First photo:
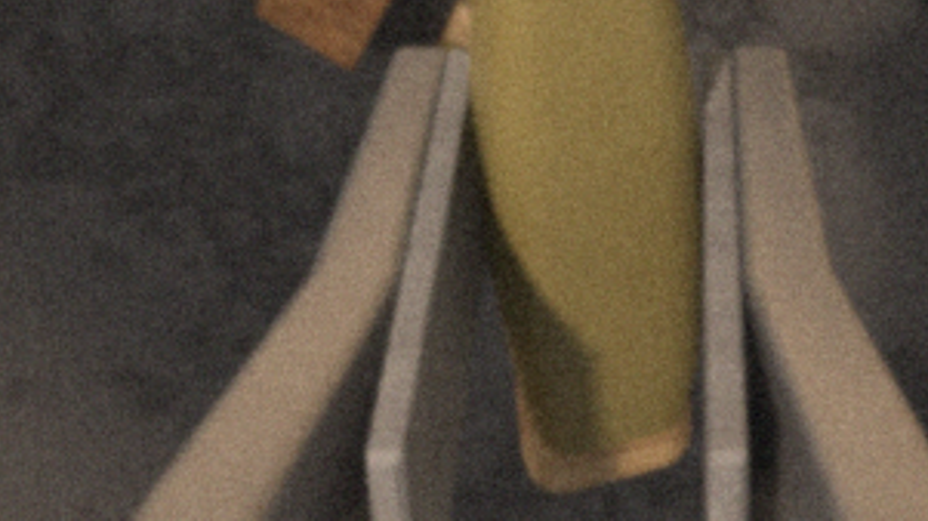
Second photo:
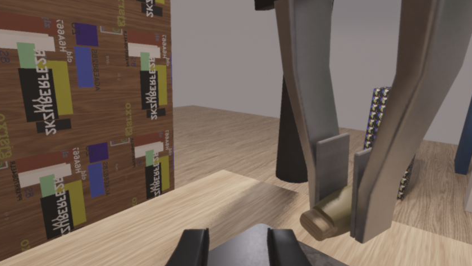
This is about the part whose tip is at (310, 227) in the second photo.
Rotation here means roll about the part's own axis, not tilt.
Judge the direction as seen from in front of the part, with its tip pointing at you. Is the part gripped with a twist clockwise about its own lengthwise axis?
Yes
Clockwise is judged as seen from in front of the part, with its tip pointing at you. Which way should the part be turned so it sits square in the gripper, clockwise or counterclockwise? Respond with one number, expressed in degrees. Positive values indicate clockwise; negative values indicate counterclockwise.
-17
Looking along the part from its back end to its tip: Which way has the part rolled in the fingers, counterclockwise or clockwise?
Counterclockwise
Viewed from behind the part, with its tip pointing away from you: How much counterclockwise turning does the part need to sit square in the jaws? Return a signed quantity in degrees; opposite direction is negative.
-17
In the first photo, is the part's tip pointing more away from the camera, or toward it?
Away
